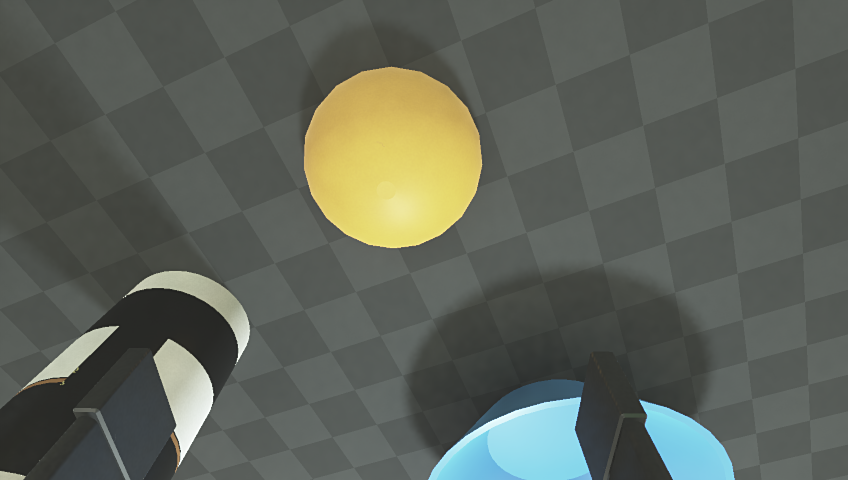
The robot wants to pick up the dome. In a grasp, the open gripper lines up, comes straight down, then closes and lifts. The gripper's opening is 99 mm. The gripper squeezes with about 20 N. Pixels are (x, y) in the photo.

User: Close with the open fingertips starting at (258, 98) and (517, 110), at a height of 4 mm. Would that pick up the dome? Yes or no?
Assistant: Yes
